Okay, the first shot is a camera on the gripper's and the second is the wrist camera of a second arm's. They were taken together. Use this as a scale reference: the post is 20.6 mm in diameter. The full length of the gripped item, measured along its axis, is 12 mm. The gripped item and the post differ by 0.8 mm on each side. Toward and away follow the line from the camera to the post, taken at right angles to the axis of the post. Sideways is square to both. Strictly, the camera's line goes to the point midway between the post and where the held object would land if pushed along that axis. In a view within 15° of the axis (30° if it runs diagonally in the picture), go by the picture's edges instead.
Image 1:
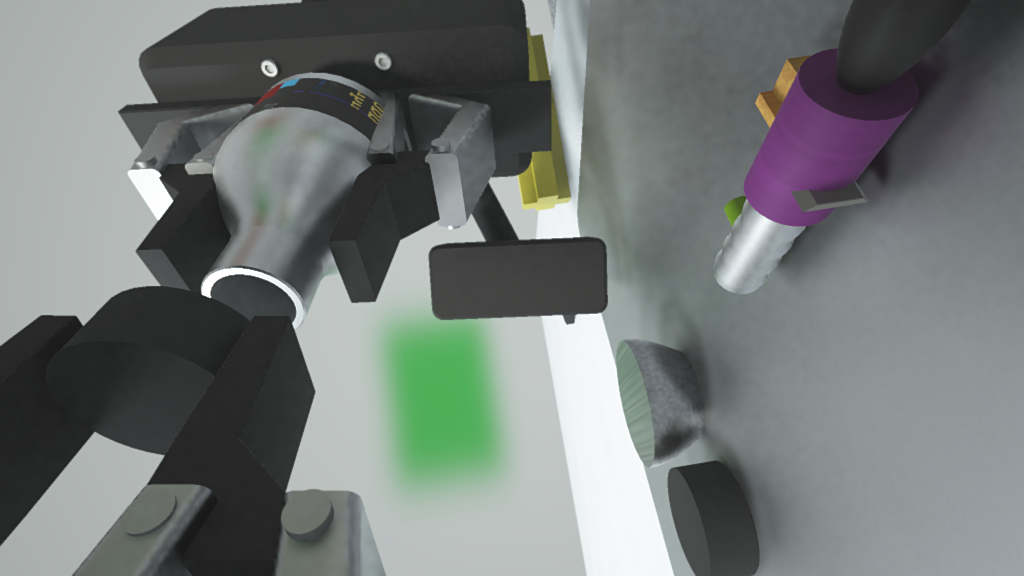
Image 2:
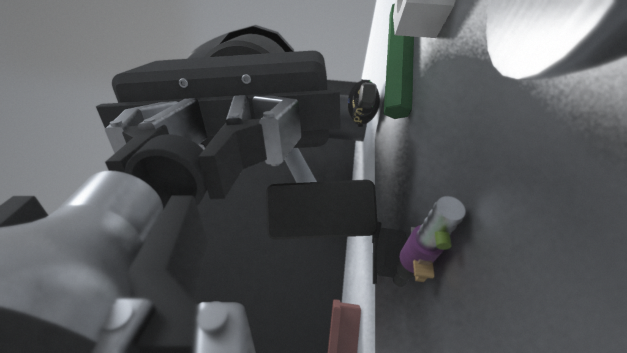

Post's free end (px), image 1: (254, 304)
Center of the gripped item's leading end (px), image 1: (191, 348)
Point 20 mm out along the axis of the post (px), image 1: (211, 384)
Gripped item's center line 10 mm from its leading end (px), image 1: (158, 396)
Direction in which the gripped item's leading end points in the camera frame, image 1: [0.00, -0.63, 0.78]
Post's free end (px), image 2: (125, 200)
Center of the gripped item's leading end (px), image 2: (164, 183)
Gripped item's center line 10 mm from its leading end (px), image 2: (175, 169)
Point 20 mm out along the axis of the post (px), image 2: (155, 160)
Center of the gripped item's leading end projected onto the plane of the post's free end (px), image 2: (139, 223)
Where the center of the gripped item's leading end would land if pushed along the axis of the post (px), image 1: (238, 271)
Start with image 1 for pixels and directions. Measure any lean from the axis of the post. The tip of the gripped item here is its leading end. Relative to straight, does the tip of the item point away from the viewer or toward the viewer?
away
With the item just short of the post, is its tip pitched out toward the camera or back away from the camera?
Back away from the camera
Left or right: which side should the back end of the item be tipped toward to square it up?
Right
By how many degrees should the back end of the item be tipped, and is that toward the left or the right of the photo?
3°, toward the right.
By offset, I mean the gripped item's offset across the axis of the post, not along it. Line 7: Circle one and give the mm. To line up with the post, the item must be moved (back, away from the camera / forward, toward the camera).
Back, away from the camera, 7 mm
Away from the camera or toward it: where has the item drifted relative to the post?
Toward it
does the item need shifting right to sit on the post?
yes
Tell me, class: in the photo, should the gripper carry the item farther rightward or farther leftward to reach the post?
It should carry it farther rightward.
